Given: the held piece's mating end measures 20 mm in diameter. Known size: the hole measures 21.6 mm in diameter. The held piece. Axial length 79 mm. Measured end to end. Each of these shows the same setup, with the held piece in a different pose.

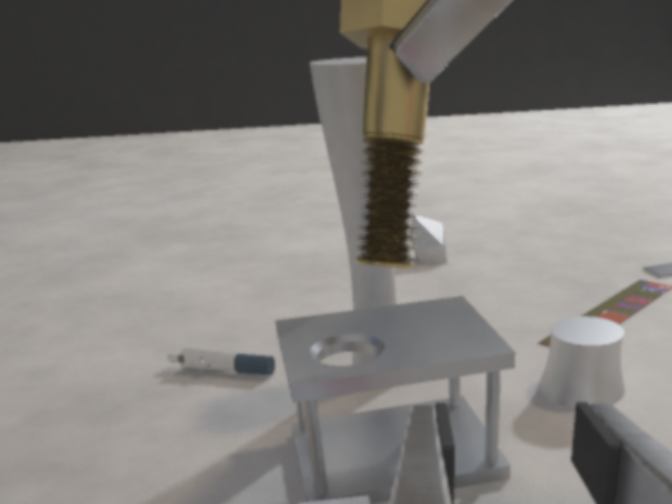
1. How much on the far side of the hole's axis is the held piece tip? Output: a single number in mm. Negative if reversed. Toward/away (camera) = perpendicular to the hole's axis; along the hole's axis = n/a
4.4
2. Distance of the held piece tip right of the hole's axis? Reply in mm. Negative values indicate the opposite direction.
14.7
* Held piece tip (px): (384, 264)
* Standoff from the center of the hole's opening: 26.9 mm

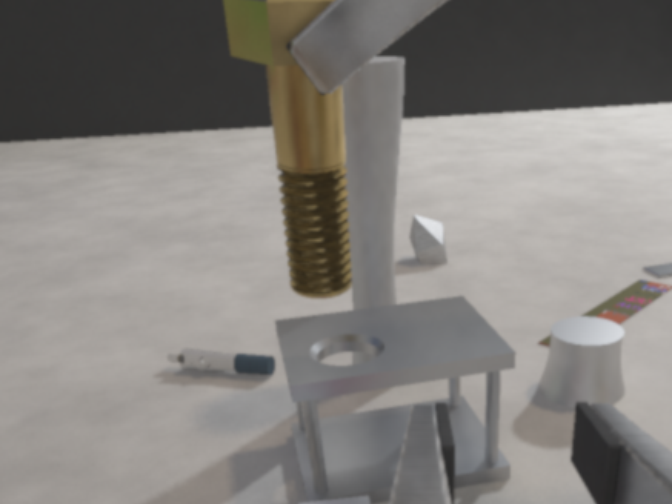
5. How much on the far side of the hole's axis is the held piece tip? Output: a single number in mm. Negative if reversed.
-5.4
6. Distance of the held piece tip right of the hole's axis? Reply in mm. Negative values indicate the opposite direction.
-6.2
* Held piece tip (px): (321, 285)
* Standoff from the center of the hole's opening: 24.7 mm
